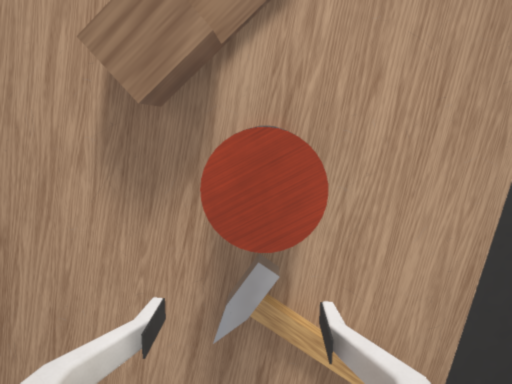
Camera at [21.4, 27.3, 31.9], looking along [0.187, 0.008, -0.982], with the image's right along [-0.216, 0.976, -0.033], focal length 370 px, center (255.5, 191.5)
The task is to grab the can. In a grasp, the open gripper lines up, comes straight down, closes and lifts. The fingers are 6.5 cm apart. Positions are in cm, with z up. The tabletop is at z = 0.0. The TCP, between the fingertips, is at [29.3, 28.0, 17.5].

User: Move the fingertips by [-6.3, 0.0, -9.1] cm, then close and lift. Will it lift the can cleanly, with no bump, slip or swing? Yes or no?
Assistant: No

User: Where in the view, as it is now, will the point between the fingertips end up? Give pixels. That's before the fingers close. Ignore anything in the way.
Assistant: [272, 149]
